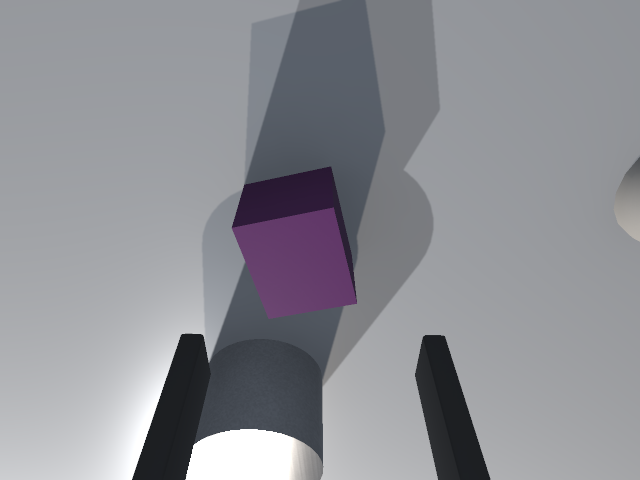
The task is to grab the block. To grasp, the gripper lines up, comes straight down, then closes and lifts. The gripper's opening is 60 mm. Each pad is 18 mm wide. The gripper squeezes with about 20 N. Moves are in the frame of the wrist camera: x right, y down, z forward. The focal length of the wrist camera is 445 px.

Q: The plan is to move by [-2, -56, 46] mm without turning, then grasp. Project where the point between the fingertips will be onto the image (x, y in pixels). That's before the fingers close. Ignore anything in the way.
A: [309, 179]

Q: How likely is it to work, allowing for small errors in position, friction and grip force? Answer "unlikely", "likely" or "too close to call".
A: too close to call

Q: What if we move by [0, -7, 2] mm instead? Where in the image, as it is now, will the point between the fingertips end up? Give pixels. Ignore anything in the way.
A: [313, 329]

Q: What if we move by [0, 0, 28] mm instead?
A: [314, 333]

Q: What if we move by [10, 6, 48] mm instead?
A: [339, 336]

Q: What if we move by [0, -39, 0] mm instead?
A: [313, 217]

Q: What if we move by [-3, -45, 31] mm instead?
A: [306, 203]

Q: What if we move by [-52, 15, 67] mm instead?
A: [197, 348]

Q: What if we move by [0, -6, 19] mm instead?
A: [314, 320]
